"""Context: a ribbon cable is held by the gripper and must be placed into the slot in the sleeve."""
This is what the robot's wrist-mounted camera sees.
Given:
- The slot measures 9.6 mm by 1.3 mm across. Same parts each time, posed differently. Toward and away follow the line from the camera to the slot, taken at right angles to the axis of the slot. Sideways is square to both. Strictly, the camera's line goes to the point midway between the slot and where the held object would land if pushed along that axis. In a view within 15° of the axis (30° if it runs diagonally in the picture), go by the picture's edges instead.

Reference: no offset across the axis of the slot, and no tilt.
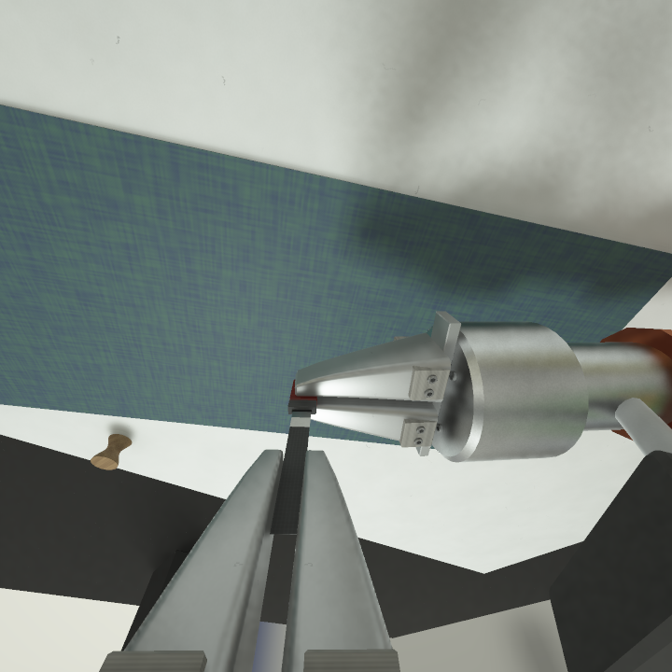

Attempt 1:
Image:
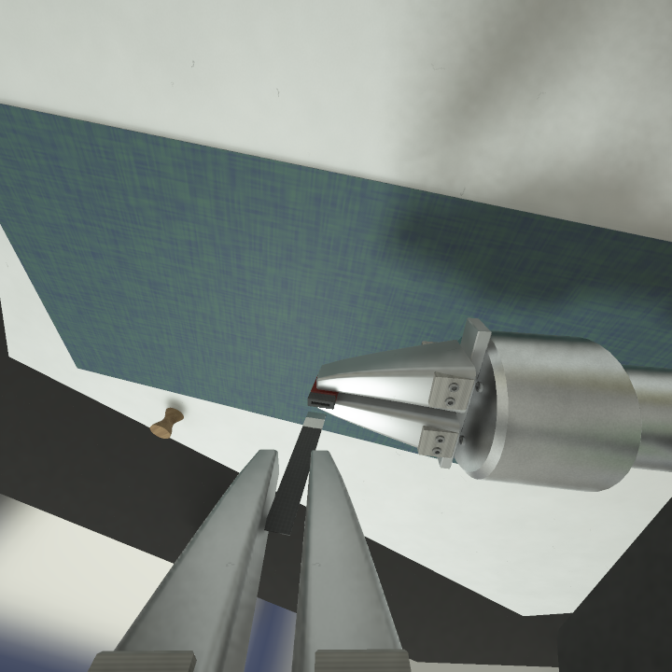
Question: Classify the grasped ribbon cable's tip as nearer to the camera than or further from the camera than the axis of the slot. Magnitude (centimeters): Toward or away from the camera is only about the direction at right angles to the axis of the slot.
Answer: Nearer, 0.01 cm
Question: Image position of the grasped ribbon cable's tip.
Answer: (317, 413)
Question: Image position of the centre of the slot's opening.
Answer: (320, 404)

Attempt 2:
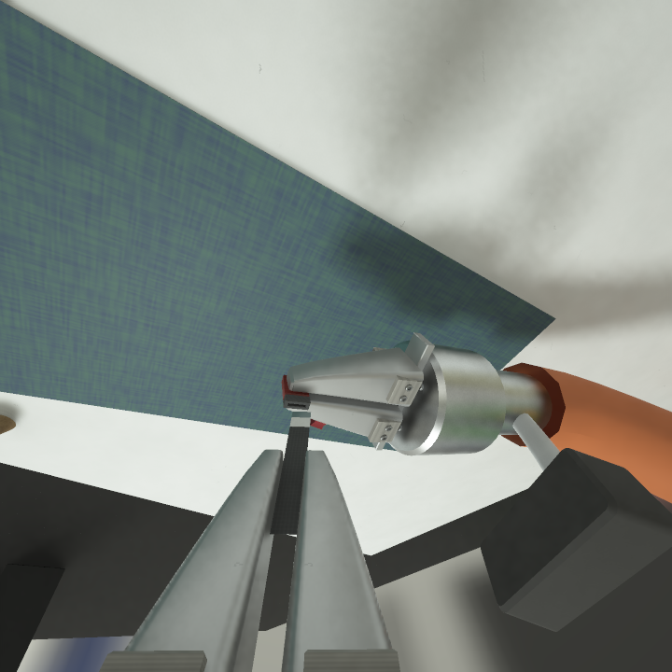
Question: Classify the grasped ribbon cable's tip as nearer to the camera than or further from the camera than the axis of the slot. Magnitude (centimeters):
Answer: Nearer, 0.52 cm
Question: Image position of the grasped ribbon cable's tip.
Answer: (301, 412)
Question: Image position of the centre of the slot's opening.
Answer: (297, 405)

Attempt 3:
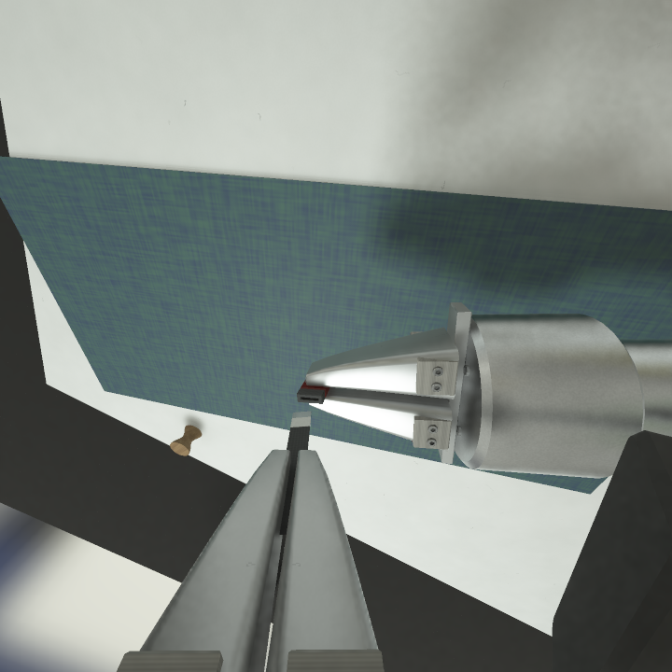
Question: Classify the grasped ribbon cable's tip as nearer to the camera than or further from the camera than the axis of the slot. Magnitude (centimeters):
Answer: Further, 0.18 cm
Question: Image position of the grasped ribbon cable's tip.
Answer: (302, 412)
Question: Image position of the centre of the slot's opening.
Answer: (309, 399)

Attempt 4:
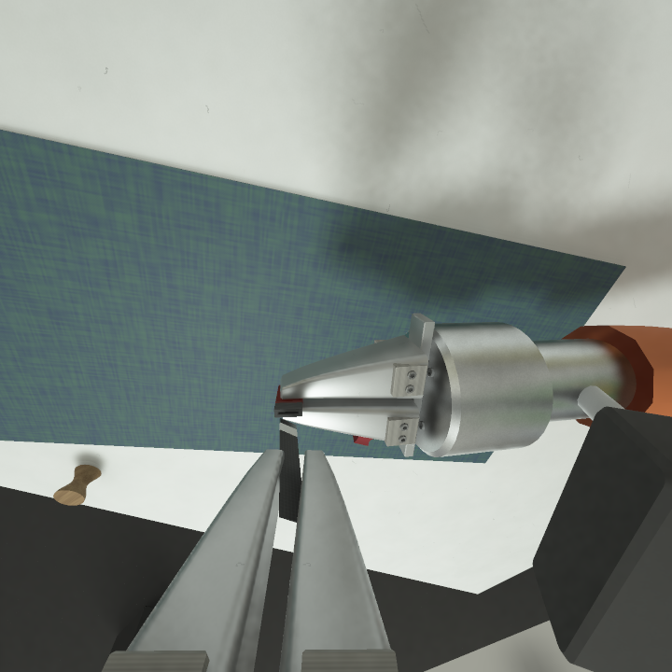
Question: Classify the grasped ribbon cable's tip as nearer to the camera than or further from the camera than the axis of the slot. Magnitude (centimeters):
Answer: Further, 0.33 cm
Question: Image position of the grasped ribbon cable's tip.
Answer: (288, 421)
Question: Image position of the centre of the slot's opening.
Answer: (288, 413)

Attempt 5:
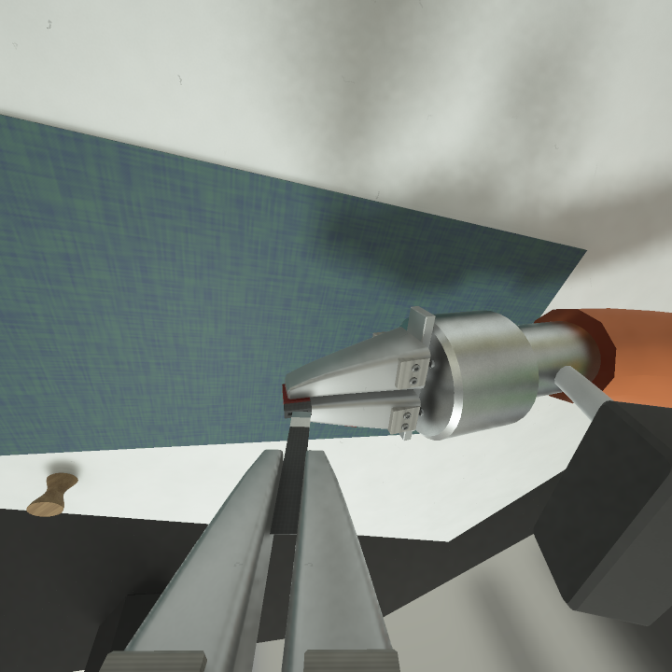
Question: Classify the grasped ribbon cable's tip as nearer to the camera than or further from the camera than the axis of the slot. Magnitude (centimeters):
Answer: Nearer, 0.25 cm
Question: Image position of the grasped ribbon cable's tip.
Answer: (301, 412)
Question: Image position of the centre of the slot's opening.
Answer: (298, 413)

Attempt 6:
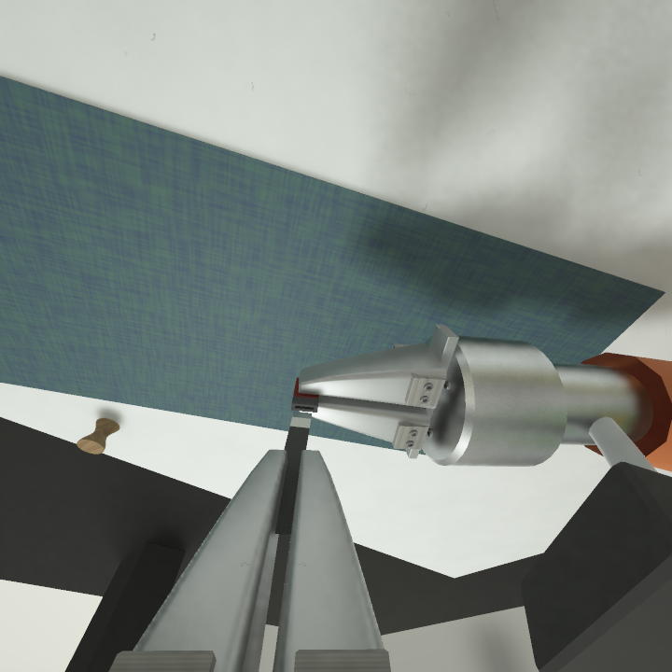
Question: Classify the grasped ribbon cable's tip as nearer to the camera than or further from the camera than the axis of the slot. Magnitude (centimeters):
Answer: Nearer, 0.35 cm
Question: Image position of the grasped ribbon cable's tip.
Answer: (302, 412)
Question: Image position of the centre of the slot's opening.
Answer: (304, 408)

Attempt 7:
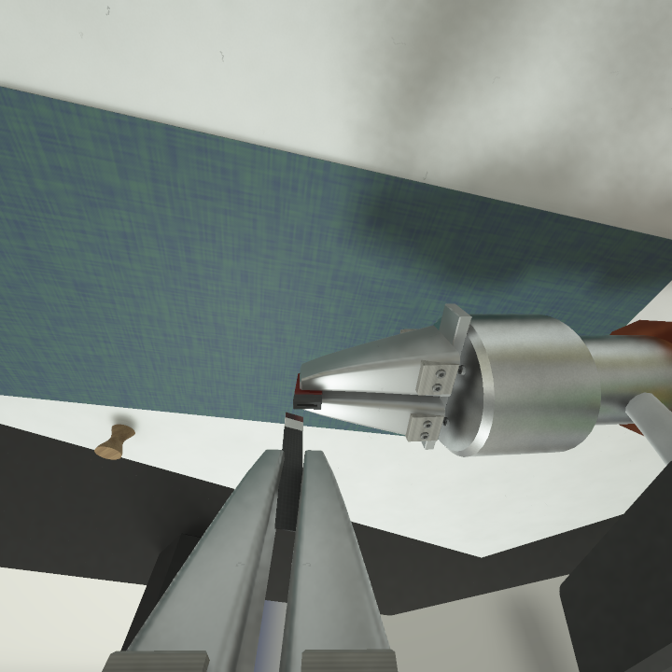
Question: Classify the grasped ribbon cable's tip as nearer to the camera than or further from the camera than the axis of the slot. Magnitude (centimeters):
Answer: Further, 0.65 cm
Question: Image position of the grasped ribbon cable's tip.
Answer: (294, 415)
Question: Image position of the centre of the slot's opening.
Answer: (307, 405)
